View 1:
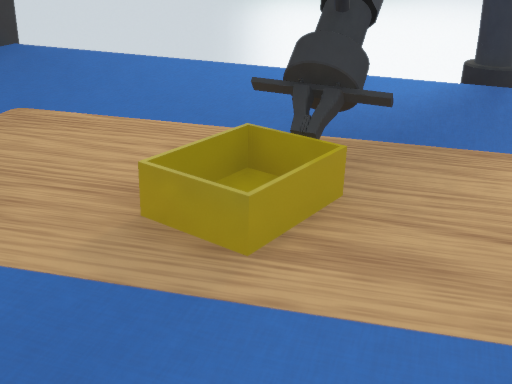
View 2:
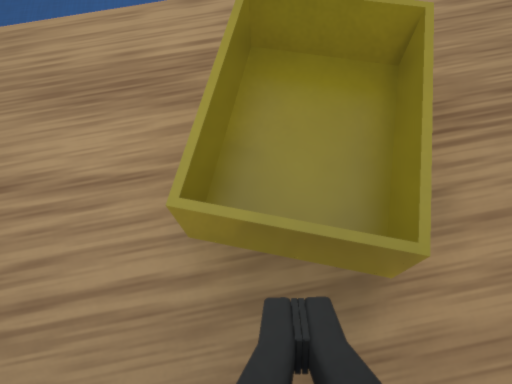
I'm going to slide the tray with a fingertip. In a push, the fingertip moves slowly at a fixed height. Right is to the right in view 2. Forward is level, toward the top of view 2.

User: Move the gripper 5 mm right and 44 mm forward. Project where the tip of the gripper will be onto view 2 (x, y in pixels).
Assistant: [304, 199]

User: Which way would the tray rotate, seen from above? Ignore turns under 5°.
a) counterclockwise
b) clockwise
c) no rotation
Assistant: c
